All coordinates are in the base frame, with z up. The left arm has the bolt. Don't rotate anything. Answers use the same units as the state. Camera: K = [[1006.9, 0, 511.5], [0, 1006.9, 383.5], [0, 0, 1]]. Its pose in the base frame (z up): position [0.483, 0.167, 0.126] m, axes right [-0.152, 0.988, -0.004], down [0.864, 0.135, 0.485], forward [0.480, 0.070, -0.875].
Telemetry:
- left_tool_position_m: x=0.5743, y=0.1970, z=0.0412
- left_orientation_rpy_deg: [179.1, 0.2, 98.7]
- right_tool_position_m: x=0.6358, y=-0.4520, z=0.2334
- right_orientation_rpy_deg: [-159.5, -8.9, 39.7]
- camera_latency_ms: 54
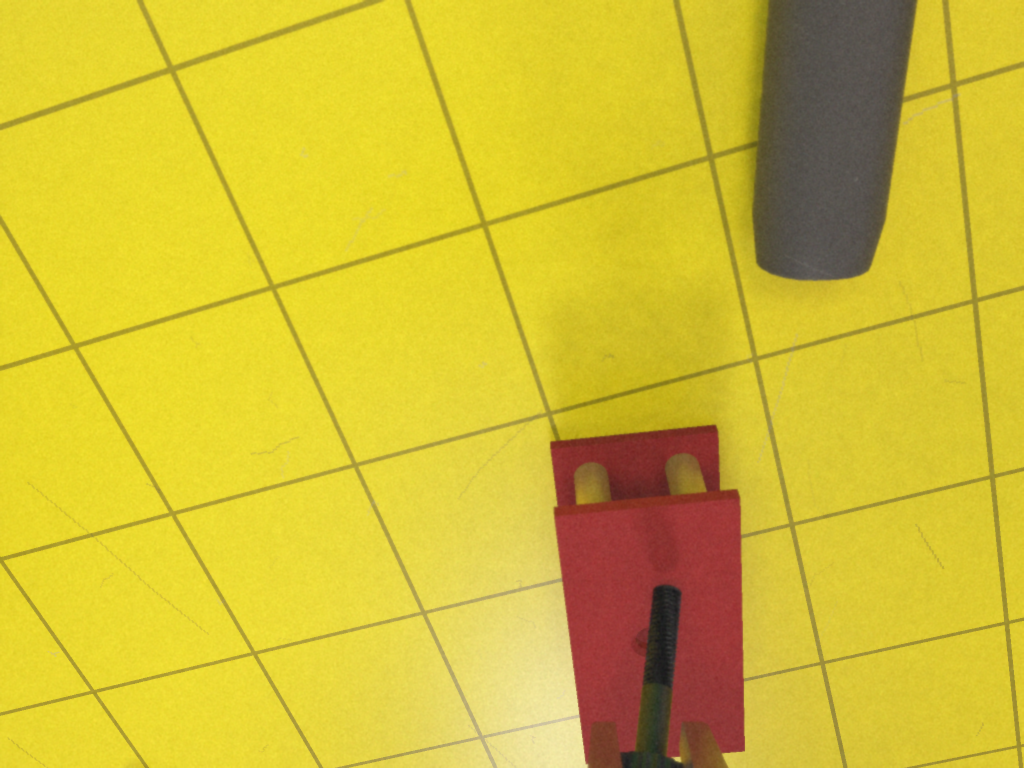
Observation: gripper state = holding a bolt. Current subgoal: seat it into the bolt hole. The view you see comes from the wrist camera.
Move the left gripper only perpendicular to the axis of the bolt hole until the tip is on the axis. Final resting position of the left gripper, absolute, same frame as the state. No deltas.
x=0.5861, y=0.1977, z=0.0412
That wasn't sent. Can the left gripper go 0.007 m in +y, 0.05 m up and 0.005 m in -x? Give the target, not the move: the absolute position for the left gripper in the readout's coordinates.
x=0.5693, y=0.2040, z=0.0912
